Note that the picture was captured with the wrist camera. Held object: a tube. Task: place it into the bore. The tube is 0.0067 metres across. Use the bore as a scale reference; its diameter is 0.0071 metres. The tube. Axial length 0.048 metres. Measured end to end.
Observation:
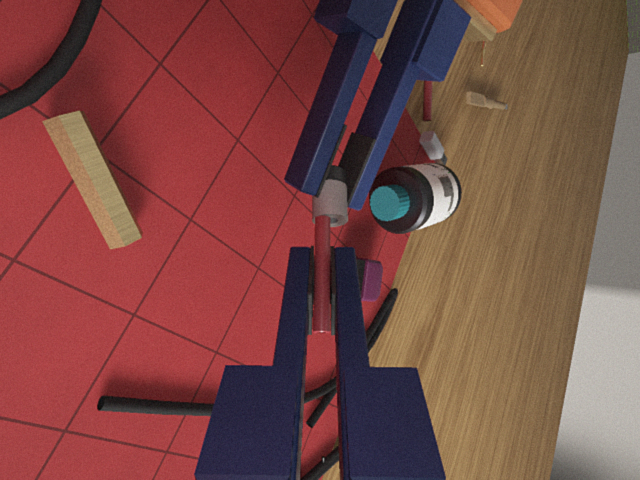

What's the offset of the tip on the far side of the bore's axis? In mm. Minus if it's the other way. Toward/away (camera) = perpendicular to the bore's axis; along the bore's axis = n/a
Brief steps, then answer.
Tip at [322, 218], bore at [330, 220]
Gap along the axis ≈ 0.8 mm
Pushed straight in, it lands at [322, 216]
Its miss has a component of 4.3 px to the near side
Scale that way ≈ 0.87 px/mm
Offset = 4.3 / 0.87 = 4.9 mm
=> -4.9
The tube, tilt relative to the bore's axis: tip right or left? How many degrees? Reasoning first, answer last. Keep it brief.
Tip at [322, 218]
30 mm back along its center line: [321, 287]
If it were straight, that would be at [323, 287]
The difference has a component of 1.7 px left
At about 2.48 px/mm, that's 1.7 / 2.48 = 0.7 mm
Its tail end leans asin(0.7 / 30) = 1° that way, so its tip points right
=> 1° right
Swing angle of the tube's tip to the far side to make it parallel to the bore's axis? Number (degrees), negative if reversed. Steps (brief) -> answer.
If it were straight, the tube would be seen about 68° from end-on
It's seen about 68° from end-on
Its tail end leans 68 - 68 = 0°
=> 0
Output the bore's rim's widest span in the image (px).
16
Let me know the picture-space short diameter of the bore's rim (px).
6
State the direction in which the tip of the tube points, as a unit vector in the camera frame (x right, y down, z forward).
[0.01, -0.95, 0.32]
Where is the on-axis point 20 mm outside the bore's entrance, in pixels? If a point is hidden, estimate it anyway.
[330, 264]
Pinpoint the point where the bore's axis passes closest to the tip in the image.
[330, 222]
